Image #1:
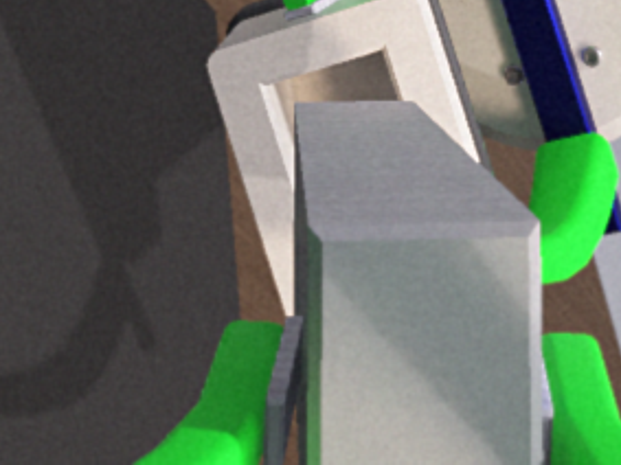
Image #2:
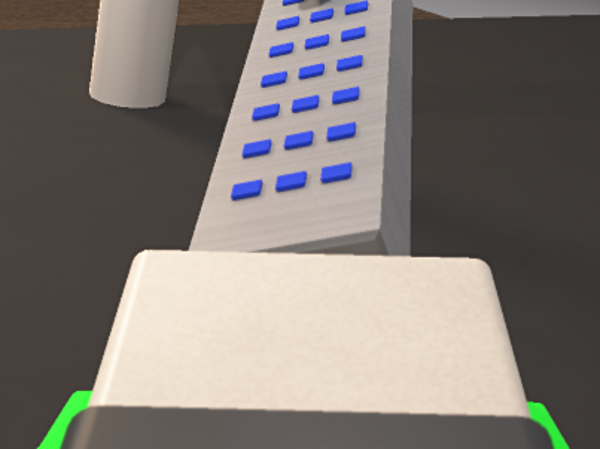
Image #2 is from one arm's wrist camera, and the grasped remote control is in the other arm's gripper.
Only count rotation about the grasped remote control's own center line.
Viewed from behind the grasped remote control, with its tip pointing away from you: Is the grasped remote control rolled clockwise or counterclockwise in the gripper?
counterclockwise
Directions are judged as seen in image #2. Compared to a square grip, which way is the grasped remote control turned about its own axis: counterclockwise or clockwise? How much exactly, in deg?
clockwise, 2.7°
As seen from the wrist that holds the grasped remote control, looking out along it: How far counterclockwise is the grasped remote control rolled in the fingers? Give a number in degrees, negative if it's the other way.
2.7
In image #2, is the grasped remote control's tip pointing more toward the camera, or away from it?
toward
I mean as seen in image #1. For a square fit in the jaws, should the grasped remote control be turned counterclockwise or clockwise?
clockwise
